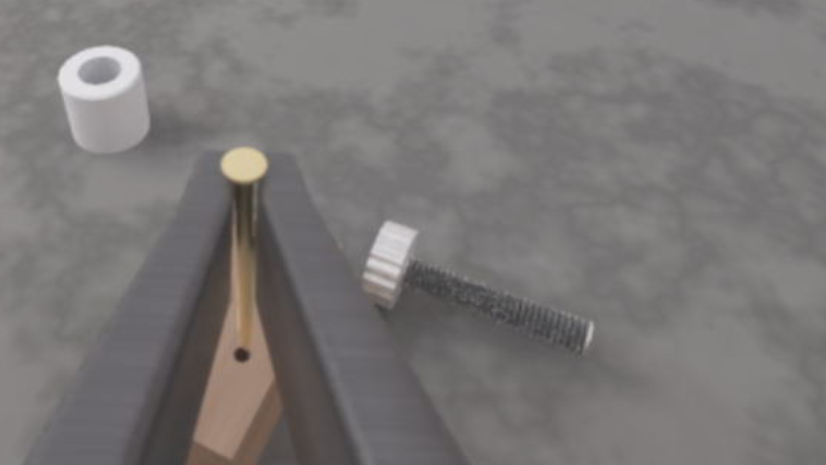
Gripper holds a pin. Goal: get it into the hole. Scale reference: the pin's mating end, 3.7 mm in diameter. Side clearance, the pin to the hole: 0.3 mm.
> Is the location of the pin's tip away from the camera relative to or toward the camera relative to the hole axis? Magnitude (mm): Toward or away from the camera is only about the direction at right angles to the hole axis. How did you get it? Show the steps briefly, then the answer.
Tip at [246, 349], hole at [241, 354]
Gap along the axis ≈ 4.1 mm
Pushed straight in, it lands at [246, 358]
Its miss has a component of 3.9 px toward the camera
Scale that way ≈ 3.7 px/mm
Offset = 3.9 / 3.7 = 1.1 mm
So: 1.1 mm toward
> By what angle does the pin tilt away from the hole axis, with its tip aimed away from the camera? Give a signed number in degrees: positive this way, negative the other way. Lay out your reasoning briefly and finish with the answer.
Tip at [246, 349]
50 mm back along its center line: [244, 219]
If it were straight, that would be at [239, 217]
The difference has a component of 2.2 px toward the camera
At about 3.99 px/mm, that's 2.2 / 3.99 = 0.6 mm
Its upper end leans asin(0.6 / 50) = 1° that way, so its tip points away from the camera
So: 1
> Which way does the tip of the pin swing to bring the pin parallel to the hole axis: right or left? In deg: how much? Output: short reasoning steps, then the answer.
Tip at [246, 349]
50 mm back along its center line: [244, 219]
If it were straight, that would be at [239, 217]
The difference has a component of 5.2 px right
At about 5.13 px/mm, that's 5.2 / 5.13 = 1.0 mm
Its upper end leans asin(1.0 / 50) = 1° that way, so its tip points left
So: 1 degree right
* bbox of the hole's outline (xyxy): [233, 346, 250, 362]
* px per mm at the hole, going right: 4.1
